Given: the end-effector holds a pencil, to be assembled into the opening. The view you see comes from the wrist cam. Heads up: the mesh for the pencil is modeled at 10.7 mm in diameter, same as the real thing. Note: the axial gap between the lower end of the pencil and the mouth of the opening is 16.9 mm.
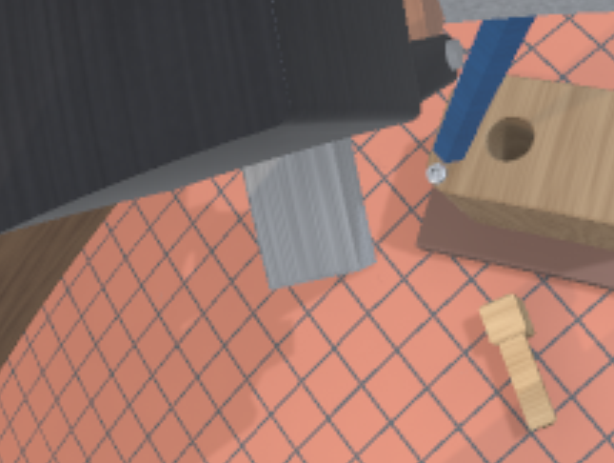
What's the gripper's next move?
Tilt the pencil's back end 29 degrees to the left, pivoting on its bottom. Shift the pencil 15.3 mm to the right and 14.4 mm toward the top of the picture. Then push it straight in.
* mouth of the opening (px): (509, 137)
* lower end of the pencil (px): (442, 165)
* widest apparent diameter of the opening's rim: 49 px
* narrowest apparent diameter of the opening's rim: 42 px
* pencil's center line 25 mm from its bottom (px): (456, 132)
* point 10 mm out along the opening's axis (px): (500, 125)
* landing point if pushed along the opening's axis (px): (461, 183)
